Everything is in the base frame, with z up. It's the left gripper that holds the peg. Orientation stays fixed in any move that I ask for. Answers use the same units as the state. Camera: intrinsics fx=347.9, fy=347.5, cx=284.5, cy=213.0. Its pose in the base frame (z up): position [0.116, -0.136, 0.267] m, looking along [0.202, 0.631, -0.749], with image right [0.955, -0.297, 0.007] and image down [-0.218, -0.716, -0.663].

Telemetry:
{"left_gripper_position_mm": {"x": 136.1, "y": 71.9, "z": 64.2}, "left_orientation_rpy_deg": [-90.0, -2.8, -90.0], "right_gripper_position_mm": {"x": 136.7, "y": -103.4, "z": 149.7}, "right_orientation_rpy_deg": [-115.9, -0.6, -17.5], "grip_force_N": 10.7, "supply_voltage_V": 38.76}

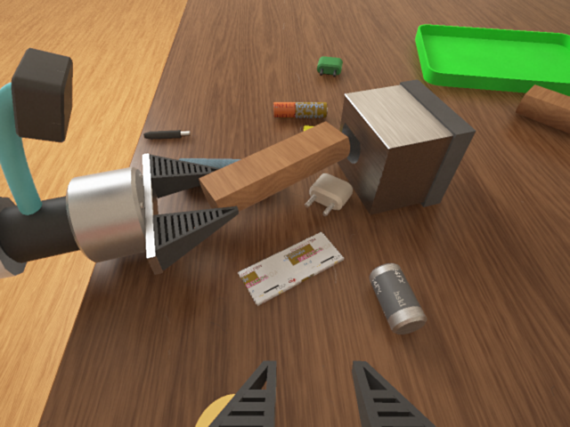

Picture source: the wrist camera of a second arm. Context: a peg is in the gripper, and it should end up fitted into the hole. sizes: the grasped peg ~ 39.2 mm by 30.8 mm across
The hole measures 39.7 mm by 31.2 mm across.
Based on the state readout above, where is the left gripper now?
{"x": 136.1, "y": 71.9, "z": 64.2}
